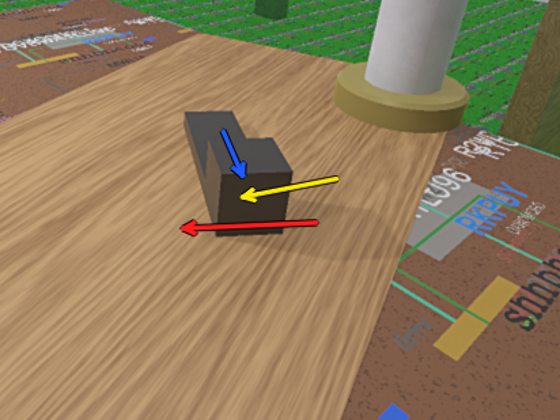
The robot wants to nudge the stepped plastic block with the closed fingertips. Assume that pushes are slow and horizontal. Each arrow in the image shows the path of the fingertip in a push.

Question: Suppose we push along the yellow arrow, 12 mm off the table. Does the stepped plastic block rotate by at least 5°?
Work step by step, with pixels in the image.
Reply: The push goes from (336, 178) to (243, 197).
In the image, it goes mostly left.
The center of mass is at (232, 167).
The push's line passes below the center of mass.
Pushing left, below the center of mass, turns it clockwise.
Answer: Yes.
